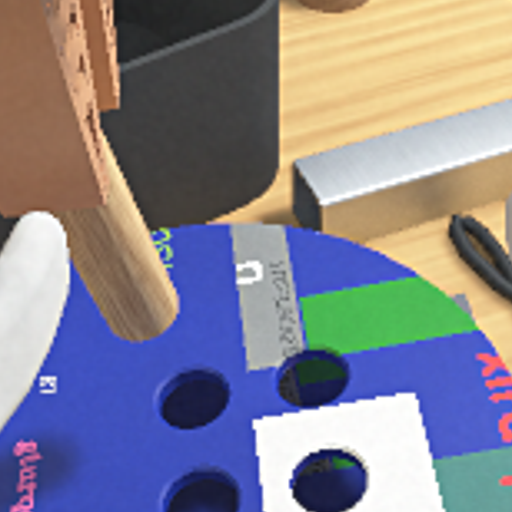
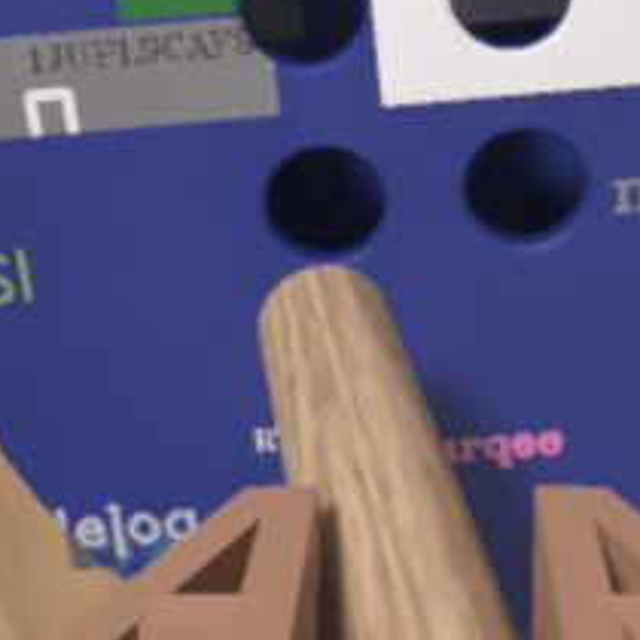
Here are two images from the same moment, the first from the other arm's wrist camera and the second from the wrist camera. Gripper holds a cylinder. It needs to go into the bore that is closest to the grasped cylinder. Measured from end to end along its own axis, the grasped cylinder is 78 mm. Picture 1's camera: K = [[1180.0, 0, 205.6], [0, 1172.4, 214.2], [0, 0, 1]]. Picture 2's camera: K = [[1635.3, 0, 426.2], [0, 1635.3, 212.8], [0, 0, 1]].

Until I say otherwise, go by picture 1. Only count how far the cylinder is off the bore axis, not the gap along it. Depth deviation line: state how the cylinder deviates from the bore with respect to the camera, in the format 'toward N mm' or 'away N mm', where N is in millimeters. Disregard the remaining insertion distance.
toward 0.6 mm

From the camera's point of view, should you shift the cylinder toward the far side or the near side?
The far side

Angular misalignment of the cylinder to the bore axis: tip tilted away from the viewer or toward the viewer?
Away

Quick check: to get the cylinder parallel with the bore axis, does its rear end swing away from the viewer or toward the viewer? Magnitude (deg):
9.3° away
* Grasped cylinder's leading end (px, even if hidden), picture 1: x=143, y=312
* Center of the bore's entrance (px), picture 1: x=191, y=397
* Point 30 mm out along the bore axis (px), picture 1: x=155, y=295
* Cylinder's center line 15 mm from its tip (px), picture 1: x=120, y=266
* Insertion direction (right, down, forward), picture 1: [0.20, 0.69, 0.69]
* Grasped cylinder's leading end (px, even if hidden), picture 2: x=323, y=322
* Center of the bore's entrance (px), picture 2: x=324, y=207
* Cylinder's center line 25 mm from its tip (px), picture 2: x=358, y=440
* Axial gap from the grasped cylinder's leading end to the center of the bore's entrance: 27.7 mm
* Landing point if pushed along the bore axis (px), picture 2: x=338, y=228
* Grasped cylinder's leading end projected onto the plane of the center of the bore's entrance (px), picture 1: x=178, y=404

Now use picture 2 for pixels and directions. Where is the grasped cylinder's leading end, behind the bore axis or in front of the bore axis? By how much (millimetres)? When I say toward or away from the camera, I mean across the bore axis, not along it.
2.3 mm behind

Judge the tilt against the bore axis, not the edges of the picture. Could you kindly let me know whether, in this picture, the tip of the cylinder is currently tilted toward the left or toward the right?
The tip is tilted toward the left.

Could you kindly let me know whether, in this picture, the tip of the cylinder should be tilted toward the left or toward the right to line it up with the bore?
The tip should be tilted toward the right.
